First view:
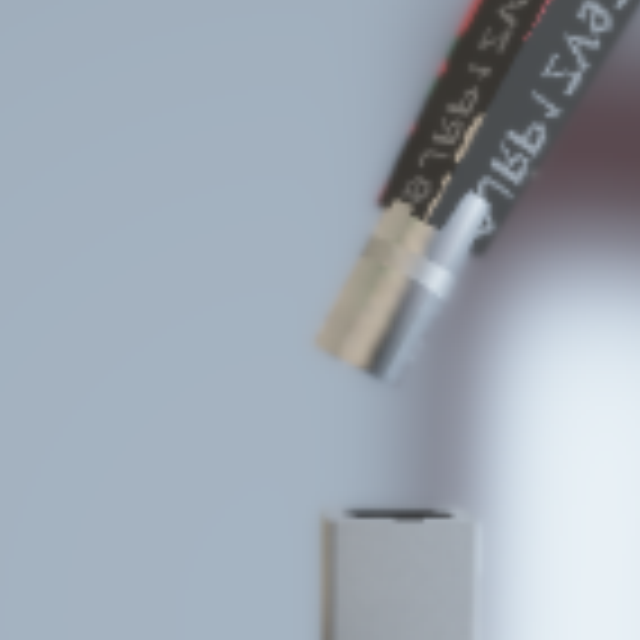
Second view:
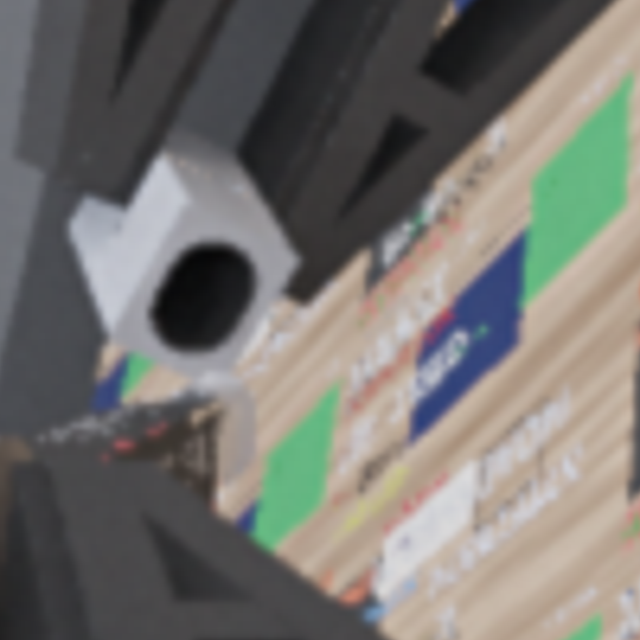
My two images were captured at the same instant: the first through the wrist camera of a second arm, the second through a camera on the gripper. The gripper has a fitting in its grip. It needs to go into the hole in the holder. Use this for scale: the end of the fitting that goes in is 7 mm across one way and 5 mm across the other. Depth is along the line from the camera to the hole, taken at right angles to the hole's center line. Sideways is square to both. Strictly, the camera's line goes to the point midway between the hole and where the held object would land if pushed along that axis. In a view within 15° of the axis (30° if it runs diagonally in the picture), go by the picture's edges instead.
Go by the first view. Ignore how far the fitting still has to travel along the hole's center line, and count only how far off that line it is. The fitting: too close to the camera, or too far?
Too far

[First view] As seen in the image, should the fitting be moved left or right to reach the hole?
Right

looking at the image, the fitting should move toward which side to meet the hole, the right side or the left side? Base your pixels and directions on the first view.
the right side

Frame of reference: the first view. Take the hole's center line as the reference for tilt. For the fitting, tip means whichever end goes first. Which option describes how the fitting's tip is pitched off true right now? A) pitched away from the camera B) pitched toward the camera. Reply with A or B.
B

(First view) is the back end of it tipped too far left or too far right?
right

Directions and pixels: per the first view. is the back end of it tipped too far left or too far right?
right
